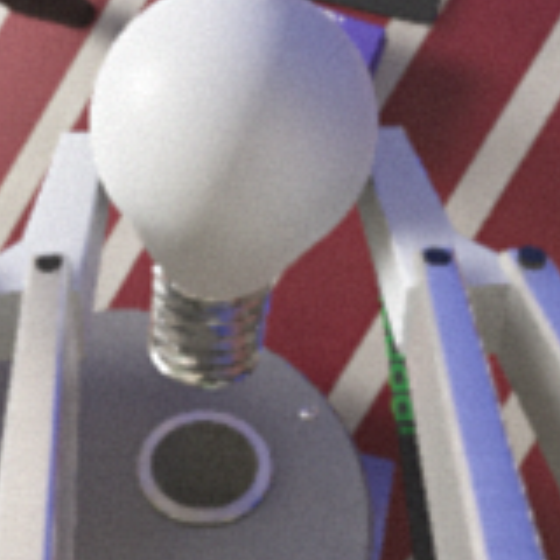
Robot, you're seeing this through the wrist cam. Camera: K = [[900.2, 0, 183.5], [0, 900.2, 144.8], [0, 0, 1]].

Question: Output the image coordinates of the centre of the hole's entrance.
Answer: x=204, y=462

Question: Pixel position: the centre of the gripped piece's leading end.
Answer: x=204, y=350

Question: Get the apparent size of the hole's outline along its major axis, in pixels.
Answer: 109 px

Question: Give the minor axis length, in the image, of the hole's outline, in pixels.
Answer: 89 px

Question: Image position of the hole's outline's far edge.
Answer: x=203, y=420

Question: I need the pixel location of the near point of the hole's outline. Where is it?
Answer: x=205, y=509

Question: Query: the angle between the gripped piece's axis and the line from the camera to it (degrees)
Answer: 48°

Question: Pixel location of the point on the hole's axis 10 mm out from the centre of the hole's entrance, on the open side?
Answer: x=203, y=434

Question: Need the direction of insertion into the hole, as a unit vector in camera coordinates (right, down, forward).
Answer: [0.02, 0.85, 0.52]

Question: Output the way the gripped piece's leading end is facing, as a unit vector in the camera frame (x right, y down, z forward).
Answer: [-0.09, 0.87, 0.49]

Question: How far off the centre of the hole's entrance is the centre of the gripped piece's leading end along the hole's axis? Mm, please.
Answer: 33.1 mm

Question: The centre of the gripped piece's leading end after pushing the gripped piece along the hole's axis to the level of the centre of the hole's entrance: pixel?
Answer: x=205, y=449

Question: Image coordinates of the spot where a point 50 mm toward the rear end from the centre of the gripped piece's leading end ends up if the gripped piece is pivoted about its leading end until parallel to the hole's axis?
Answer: x=200, y=165

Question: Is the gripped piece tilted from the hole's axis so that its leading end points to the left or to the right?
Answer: Left

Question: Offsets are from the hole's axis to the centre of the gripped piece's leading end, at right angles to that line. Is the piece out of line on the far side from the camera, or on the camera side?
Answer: On the far side from the camera, 4.1 mm.

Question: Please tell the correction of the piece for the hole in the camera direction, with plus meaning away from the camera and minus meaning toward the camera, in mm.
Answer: -4.1 mm

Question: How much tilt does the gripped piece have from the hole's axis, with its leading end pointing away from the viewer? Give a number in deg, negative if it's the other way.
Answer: -2

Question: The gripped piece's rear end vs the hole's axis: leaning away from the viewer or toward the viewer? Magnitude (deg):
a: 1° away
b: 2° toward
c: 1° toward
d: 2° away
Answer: d
